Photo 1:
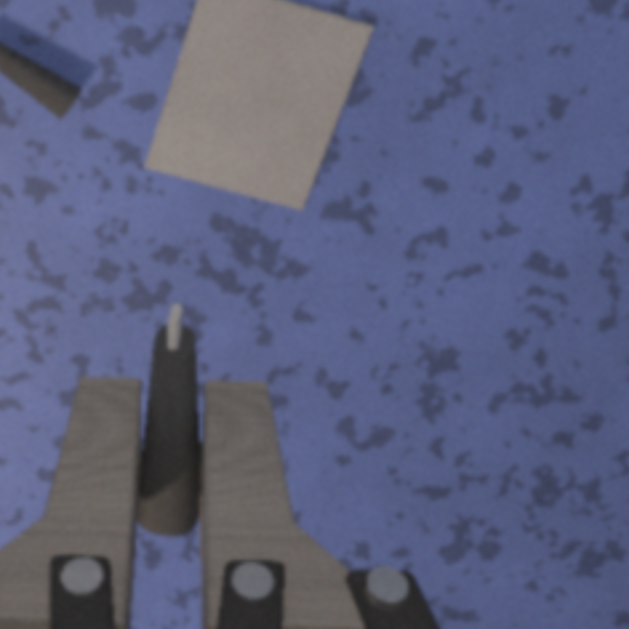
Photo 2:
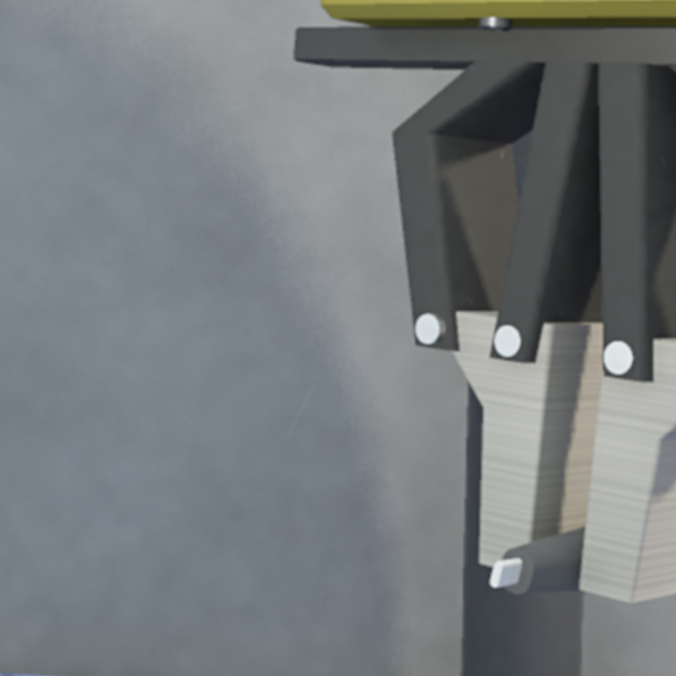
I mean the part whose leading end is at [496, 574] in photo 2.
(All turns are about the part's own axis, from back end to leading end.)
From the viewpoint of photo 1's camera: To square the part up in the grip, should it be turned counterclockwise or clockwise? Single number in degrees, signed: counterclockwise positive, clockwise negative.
10
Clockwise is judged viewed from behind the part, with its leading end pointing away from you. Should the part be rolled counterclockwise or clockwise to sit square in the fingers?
clockwise
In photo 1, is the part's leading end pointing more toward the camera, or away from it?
toward
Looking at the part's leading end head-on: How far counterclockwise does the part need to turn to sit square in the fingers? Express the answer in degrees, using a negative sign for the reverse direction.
10
